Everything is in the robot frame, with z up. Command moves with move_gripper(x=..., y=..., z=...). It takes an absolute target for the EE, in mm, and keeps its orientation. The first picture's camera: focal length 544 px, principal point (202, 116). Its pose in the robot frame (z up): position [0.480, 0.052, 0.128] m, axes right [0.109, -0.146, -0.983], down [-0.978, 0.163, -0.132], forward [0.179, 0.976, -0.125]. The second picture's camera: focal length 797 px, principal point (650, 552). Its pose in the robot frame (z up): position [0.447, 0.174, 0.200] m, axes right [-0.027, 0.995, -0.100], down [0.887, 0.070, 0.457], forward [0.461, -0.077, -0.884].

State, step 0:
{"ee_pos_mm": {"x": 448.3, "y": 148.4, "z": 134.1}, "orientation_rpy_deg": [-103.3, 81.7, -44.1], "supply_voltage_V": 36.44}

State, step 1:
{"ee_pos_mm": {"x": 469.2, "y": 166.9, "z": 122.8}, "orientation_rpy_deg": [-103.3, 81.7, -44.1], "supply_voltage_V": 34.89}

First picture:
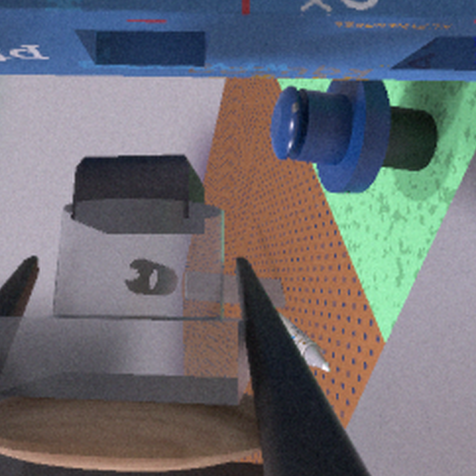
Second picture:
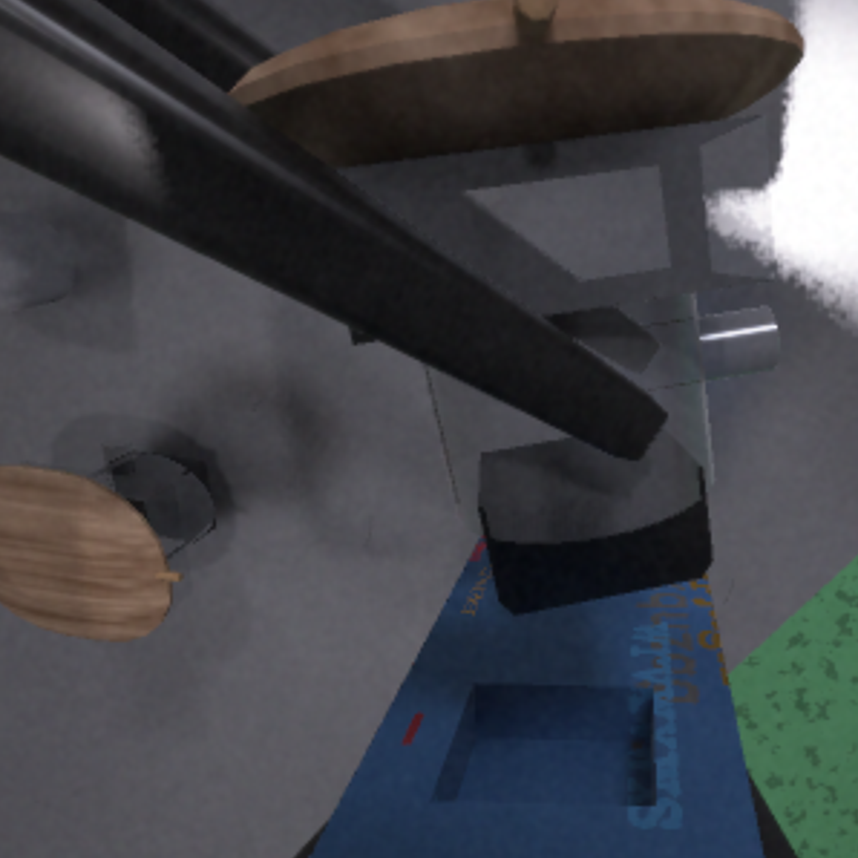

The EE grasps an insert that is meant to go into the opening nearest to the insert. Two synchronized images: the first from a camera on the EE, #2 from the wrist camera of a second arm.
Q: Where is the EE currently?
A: {"x": 469.2, "y": 166.9, "z": 122.8}

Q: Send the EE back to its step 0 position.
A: move_gripper(x=448.3, y=148.4, z=134.1)

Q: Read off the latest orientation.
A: [-103.3, 81.7, -44.1]
